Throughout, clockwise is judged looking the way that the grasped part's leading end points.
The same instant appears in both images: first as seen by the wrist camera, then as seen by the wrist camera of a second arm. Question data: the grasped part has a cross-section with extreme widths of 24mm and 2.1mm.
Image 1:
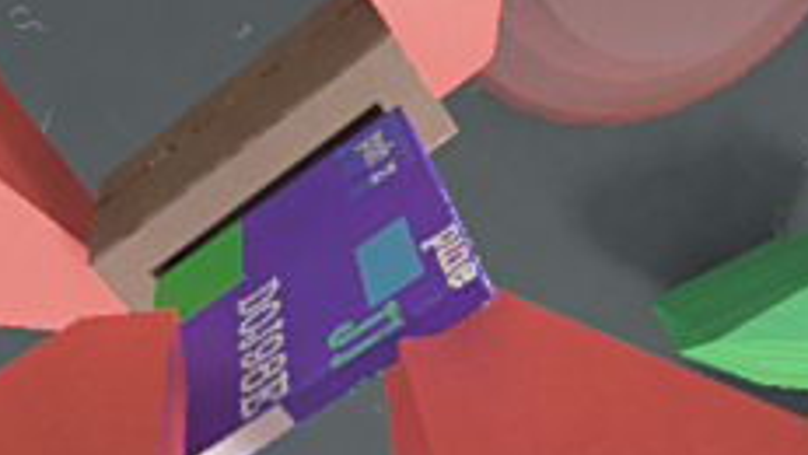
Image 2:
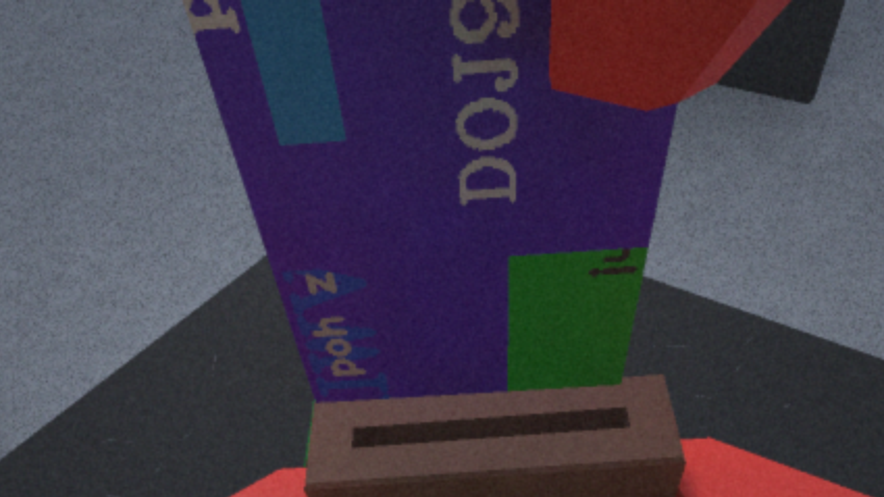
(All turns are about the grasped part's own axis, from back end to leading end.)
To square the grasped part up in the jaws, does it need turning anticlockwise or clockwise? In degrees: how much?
32° clockwise
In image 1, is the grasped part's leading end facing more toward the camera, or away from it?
away
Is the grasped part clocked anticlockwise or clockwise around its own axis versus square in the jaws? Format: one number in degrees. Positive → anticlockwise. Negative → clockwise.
+32
